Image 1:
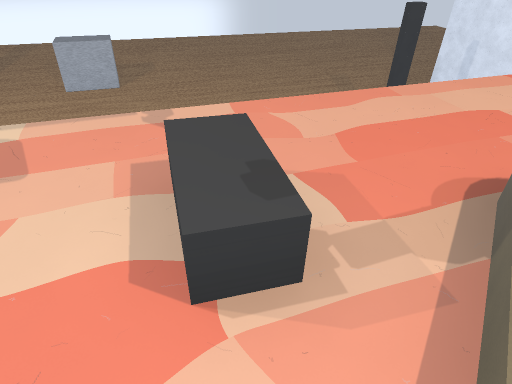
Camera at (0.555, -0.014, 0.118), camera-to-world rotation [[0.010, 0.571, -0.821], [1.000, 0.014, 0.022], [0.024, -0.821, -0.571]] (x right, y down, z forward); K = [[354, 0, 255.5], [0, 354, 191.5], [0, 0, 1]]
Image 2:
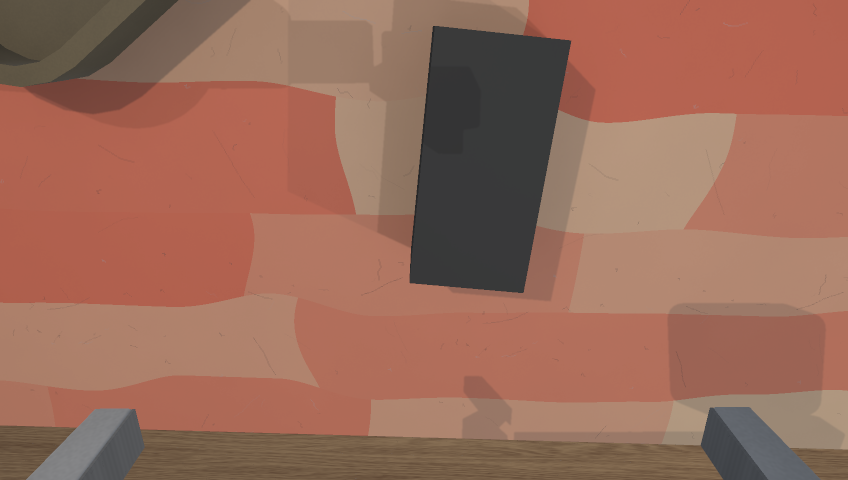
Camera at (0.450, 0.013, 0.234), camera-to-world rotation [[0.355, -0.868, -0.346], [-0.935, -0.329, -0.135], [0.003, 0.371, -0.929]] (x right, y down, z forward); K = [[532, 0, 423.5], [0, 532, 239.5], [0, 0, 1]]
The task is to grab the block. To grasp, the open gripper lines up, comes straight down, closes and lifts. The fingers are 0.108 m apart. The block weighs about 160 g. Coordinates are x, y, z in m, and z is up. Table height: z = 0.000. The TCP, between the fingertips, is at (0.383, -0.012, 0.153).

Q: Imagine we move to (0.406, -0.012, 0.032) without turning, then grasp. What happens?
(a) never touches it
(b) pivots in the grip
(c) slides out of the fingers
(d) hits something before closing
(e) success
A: e

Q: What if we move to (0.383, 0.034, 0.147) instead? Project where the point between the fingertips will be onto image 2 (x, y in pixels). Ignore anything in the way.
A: (194, 337)

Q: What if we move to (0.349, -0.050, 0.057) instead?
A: (483, 348)

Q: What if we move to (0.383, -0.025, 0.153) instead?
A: (484, 445)

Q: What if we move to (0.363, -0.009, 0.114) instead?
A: (386, 380)

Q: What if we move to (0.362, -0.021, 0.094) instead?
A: (425, 353)
